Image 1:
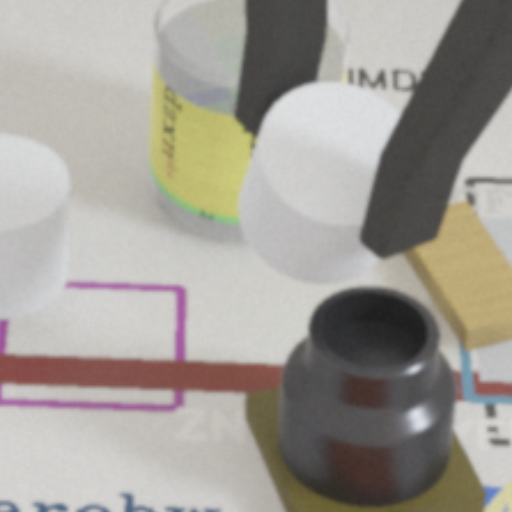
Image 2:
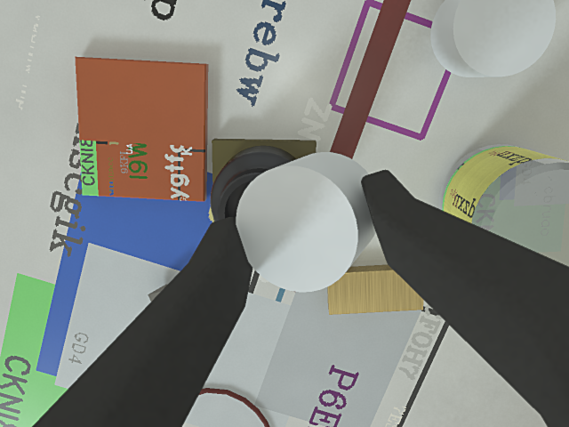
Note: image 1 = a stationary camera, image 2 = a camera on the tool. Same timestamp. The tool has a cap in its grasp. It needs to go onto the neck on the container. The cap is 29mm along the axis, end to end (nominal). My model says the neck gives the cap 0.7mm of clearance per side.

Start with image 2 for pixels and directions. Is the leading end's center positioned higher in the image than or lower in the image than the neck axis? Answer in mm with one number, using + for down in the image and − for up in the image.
-7
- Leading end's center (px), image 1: (315, 214)
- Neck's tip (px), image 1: (374, 329)
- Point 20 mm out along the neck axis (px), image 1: (380, 261)
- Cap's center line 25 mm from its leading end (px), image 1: (335, 160)
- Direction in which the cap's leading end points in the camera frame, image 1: [-0.14, 0.58, 0.80]
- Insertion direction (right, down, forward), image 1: [-0.03, 0.84, 0.54]
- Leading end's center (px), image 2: (327, 206)
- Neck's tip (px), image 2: (258, 213)
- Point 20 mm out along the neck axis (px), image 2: (254, 230)
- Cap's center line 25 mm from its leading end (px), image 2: (298, 227)
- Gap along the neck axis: 16 mm
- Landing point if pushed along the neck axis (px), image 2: (323, 195)
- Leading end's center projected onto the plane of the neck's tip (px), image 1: (311, 266)

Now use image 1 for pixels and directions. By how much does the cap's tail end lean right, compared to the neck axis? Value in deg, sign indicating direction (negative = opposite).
+8

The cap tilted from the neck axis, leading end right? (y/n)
No
